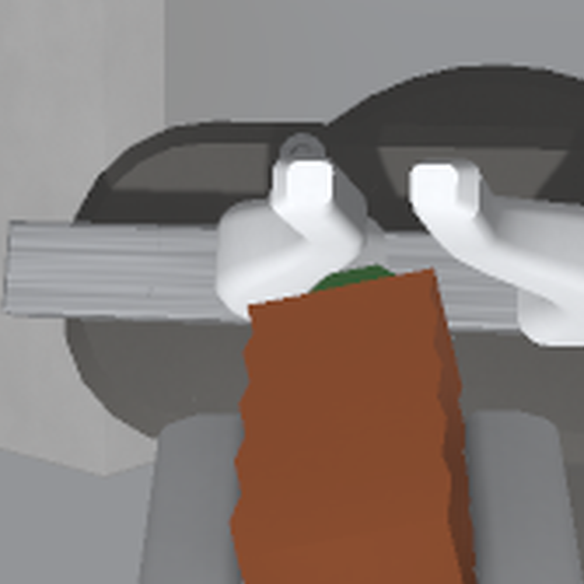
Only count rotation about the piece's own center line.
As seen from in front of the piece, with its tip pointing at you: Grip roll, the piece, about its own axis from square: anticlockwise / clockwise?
clockwise

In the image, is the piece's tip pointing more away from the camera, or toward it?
away
